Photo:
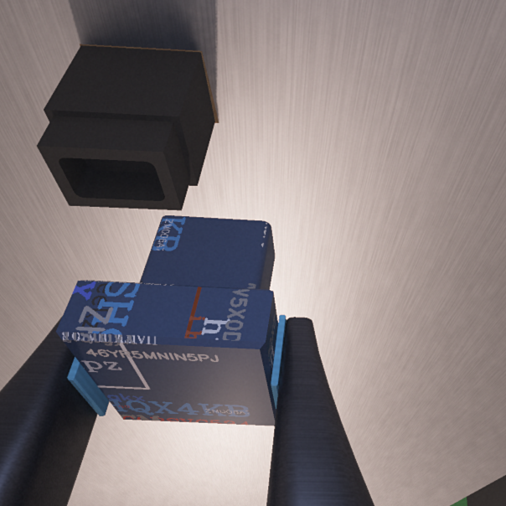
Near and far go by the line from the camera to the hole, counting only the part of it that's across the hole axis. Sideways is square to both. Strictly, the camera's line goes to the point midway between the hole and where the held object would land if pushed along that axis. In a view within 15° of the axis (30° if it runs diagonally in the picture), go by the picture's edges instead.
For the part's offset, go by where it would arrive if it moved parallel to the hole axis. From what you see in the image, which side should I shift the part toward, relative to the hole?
The left
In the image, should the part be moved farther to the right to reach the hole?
No
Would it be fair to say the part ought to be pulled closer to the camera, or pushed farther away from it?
pushed
